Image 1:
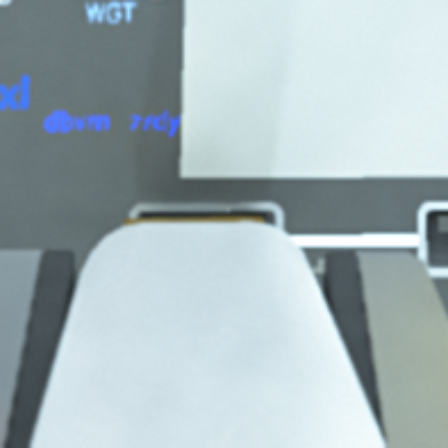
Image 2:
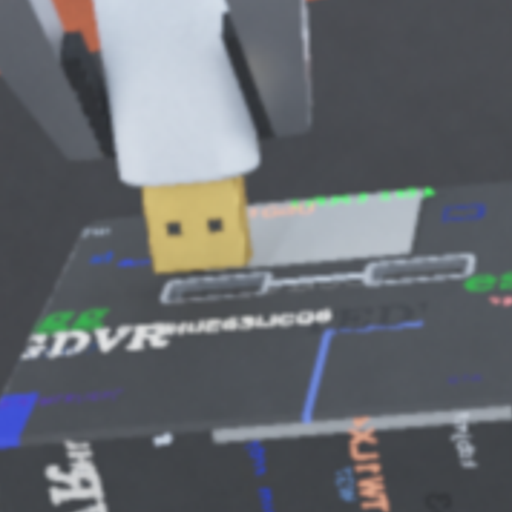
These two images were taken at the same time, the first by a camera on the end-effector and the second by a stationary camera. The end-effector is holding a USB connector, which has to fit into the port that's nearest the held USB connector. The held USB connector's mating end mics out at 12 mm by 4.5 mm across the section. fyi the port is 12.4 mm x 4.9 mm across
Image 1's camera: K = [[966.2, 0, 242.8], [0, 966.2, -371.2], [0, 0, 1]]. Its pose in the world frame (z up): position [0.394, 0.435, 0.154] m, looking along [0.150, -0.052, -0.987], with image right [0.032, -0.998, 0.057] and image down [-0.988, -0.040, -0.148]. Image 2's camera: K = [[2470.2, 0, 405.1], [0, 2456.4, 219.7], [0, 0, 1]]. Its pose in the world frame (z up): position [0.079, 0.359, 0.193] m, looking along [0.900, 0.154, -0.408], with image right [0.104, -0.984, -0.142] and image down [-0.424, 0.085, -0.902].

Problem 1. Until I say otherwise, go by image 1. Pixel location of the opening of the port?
(206, 240)
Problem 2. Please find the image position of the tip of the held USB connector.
(193, 247)
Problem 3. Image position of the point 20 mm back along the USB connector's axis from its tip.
(198, 336)
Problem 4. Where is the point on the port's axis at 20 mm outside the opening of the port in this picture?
(211, 380)
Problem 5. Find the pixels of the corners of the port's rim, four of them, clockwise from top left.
(136, 211), (275, 210), (275, 269), (134, 271)
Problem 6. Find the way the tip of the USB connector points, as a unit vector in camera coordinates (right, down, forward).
[-0.07, 0.31, 0.95]
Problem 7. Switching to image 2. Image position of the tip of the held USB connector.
(204, 265)
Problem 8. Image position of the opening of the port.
(216, 287)
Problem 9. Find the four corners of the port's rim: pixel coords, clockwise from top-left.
(171, 283), (267, 275), (261, 292), (165, 300)
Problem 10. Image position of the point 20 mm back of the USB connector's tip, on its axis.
(181, 112)
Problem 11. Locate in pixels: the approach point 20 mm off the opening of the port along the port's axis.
(188, 143)
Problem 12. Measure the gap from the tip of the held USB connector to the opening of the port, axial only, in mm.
2.9 mm
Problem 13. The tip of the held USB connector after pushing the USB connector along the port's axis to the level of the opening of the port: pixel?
(208, 286)
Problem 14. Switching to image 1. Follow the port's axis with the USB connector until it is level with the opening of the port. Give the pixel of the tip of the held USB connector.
(193, 231)
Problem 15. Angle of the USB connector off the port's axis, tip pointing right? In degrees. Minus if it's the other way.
-1
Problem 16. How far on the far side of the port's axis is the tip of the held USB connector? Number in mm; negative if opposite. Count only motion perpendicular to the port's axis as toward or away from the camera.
-0.8
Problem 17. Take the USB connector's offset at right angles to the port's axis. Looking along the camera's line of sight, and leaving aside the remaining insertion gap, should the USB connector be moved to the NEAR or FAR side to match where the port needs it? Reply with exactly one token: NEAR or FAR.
FAR
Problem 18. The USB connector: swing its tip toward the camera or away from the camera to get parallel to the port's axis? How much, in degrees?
toward, 10 degrees
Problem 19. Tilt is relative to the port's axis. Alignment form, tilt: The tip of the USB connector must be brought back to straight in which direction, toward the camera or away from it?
The tip must be brought back 10° toward the camera.
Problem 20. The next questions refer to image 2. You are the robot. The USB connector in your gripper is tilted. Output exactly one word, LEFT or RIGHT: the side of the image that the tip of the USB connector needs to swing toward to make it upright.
RIGHT
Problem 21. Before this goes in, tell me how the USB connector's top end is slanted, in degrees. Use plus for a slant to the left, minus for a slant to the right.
-3°
